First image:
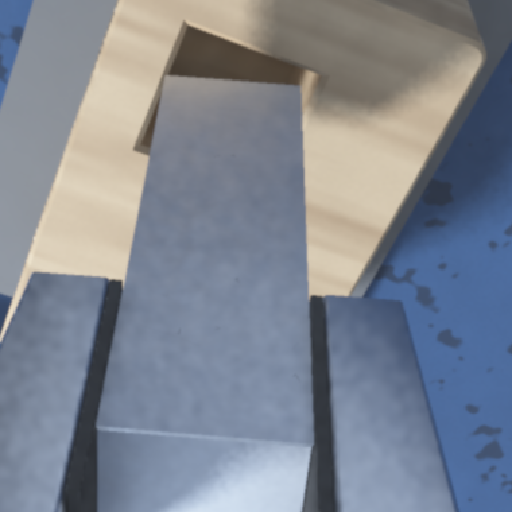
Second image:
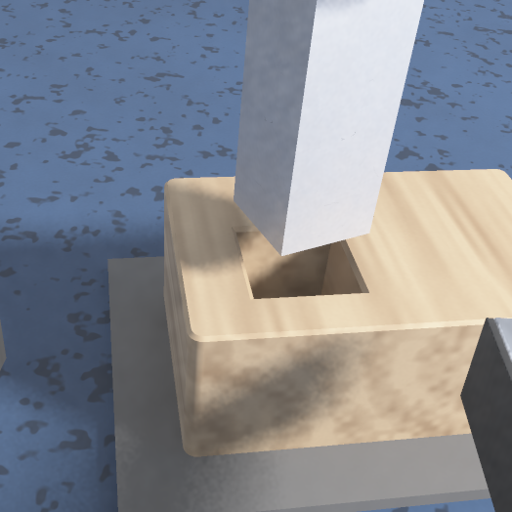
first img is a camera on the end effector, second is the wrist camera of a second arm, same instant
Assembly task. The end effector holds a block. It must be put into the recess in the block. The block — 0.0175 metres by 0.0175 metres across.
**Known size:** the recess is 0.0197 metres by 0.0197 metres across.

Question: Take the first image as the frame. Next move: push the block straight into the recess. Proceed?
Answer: Not yet. Twist the block 18 degrees clockwise, as seen from its back end. Then push it straight in.
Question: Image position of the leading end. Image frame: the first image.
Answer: (228, 140)
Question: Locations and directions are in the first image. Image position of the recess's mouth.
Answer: (228, 113)
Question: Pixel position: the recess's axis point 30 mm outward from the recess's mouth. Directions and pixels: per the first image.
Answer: (218, 228)
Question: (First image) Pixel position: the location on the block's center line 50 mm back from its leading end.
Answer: (208, 384)
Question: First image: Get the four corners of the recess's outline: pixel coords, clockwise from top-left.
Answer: (187, 26), (322, 78), (266, 193), (139, 147)
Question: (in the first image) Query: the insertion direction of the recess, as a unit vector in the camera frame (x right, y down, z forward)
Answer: [0.07, -0.57, 0.82]
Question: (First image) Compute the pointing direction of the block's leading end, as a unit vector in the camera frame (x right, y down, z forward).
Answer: [0.06, -0.57, 0.82]
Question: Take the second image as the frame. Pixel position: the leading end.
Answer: (299, 217)
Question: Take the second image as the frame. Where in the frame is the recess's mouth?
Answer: (297, 258)
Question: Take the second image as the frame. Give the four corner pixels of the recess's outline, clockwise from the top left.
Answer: (236, 228), (334, 224), (363, 290), (254, 295)
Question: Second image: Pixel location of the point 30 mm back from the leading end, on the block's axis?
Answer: (325, 51)
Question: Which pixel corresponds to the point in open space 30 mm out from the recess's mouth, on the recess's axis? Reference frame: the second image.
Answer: (321, 107)
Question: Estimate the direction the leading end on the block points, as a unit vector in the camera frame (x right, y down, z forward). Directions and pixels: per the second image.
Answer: [-0.06, 0.76, 0.65]
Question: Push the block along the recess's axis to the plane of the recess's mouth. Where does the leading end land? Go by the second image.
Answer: (293, 257)
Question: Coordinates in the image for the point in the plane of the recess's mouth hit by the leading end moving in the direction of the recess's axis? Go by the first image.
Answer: (230, 109)
